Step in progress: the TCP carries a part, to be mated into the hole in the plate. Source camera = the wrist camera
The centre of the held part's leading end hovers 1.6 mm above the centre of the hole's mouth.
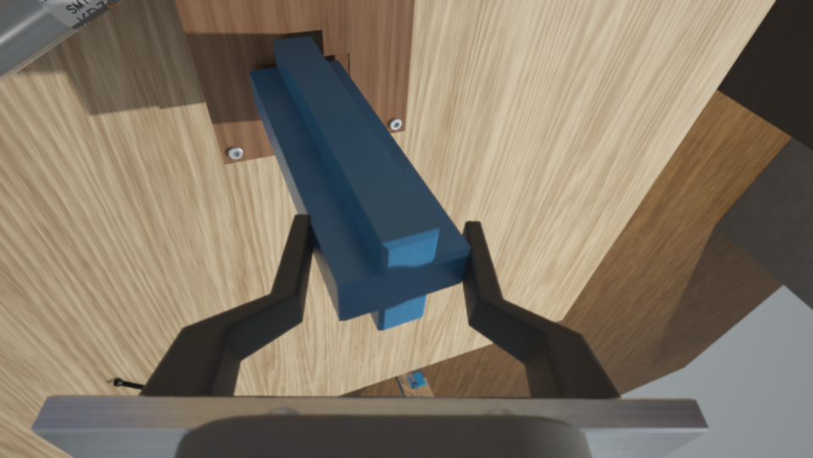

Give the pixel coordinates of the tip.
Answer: (296, 80)
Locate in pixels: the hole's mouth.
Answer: (307, 75)
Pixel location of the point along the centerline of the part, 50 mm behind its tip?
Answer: (336, 155)
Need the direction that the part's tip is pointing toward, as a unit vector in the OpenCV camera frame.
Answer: [-0.40, -0.67, 0.62]
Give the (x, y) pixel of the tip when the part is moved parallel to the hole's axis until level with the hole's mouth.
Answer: (295, 78)
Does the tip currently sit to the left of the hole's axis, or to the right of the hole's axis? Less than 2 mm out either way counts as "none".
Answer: Left
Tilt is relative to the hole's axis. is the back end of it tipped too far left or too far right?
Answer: right
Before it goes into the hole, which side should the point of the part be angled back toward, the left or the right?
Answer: It should be angled back toward the right.
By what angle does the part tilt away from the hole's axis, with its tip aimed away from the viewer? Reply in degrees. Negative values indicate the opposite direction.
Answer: 1
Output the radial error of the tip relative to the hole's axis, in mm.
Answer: 5.0 mm
